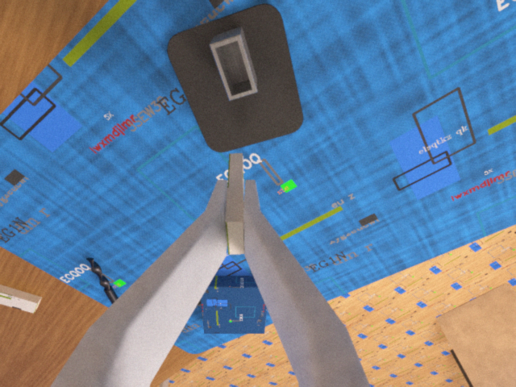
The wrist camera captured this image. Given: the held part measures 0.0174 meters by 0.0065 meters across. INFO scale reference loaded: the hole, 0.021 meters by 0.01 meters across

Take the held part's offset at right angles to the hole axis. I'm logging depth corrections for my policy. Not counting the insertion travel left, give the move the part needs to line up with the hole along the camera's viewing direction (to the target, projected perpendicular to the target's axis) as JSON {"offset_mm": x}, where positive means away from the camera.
{"offset_mm": -43.2}
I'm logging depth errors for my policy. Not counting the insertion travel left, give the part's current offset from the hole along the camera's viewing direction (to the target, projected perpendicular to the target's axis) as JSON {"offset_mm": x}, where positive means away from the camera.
{"offset_mm": 43.2}
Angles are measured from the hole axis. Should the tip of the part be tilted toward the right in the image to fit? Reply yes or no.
yes
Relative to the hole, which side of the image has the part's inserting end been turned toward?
Left
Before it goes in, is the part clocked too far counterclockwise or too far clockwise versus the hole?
clockwise
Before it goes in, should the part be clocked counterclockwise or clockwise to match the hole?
counterclockwise
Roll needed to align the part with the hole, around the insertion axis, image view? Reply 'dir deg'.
ccw 17
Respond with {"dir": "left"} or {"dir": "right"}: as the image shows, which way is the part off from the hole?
{"dir": "right"}
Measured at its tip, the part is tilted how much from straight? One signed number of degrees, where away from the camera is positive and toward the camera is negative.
-3°
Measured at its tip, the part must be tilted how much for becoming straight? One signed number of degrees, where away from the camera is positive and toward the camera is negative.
+3°
